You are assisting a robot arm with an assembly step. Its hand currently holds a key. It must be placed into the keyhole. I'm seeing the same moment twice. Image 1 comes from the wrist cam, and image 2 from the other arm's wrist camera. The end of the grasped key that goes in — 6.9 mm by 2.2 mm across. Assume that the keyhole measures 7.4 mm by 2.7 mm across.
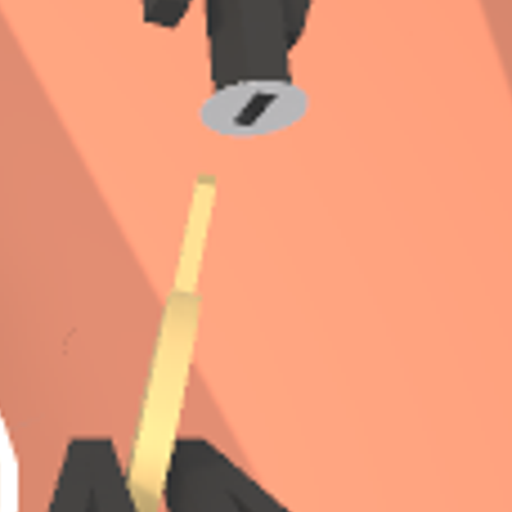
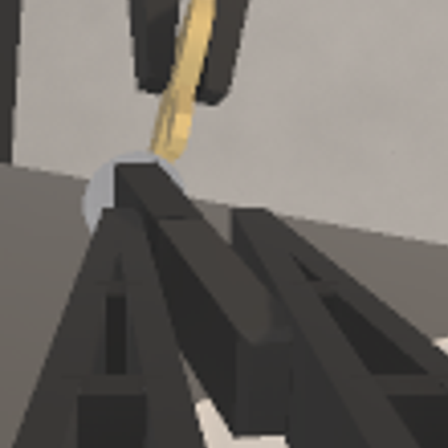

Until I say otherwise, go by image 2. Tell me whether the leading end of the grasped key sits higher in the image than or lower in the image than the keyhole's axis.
higher

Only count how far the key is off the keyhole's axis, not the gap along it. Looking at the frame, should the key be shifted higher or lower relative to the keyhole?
Lower

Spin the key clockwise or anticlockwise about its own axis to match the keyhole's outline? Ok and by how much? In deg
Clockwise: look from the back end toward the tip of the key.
clockwise, 14 deg

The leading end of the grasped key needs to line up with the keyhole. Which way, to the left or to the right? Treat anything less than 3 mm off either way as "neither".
left

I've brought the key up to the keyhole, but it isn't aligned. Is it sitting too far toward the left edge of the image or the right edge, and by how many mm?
The right edge, 8.6 mm

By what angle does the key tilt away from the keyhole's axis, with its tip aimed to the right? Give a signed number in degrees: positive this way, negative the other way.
-16

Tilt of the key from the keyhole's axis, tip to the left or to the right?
left

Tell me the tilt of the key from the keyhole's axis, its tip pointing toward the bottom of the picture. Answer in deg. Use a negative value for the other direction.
1
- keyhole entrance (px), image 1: [254, 109]
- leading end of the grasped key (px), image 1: [206, 179]
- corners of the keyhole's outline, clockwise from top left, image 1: [256, 92], [277, 94], [252, 125], [231, 123]
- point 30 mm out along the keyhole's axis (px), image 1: [281, 342]
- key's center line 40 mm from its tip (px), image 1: [137, 506]
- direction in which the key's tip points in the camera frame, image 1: [0.25, -0.85, 0.46]
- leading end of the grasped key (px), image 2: [177, 144]
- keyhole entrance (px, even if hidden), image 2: [135, 202]
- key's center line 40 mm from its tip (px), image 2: [181, 69]
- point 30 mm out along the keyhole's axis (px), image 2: [86, 134]
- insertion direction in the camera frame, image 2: [0.17, 0.20, -0.96]
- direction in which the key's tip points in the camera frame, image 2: [-0.11, 0.22, -0.97]
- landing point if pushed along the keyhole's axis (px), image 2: [204, 172]
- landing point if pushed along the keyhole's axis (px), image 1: [197, 87]

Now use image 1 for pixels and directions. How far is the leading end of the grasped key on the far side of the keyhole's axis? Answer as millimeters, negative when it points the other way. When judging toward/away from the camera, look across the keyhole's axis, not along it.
-6.7

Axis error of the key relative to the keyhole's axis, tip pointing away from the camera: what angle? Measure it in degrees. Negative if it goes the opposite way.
8

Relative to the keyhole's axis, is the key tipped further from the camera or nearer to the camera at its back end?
nearer
